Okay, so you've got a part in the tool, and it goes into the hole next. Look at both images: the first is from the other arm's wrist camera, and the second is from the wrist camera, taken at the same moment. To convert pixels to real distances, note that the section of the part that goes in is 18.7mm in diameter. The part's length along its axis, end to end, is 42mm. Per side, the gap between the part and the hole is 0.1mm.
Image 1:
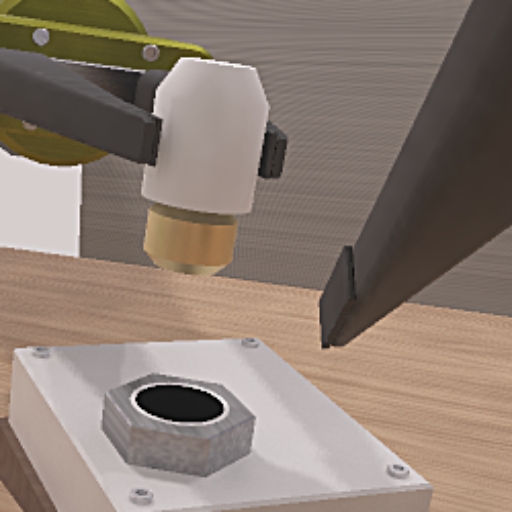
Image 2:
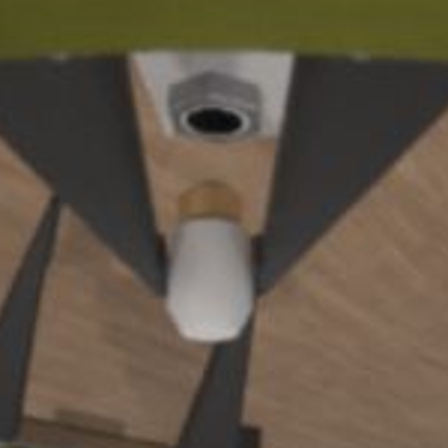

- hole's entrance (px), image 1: x=179, y=403
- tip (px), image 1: x=185, y=267
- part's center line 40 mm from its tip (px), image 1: x=216, y=73
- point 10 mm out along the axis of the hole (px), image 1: x=185, y=359
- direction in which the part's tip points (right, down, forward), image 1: [-0.15, 0.95, 0.26]
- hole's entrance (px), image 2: x=214, y=121
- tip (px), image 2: x=210, y=191
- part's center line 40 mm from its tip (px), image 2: x=210, y=325
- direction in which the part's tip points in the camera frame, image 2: [0.00, -0.94, 0.34]
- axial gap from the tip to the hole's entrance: 2.74 cm
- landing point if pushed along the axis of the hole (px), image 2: x=215, y=108
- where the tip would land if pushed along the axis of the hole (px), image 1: x=170, y=386
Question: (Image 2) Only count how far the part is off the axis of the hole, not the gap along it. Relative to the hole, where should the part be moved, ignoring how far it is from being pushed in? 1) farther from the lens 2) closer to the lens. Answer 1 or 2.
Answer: 1
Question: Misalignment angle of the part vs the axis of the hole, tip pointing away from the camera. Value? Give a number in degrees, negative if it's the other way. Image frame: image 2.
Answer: 4
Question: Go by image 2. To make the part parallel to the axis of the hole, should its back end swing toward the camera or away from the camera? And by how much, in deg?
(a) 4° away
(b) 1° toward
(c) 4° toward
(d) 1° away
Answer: a
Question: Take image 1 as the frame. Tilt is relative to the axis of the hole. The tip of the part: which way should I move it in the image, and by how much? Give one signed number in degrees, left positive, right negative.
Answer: -2°
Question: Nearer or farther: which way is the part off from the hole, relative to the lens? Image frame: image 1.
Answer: Farther
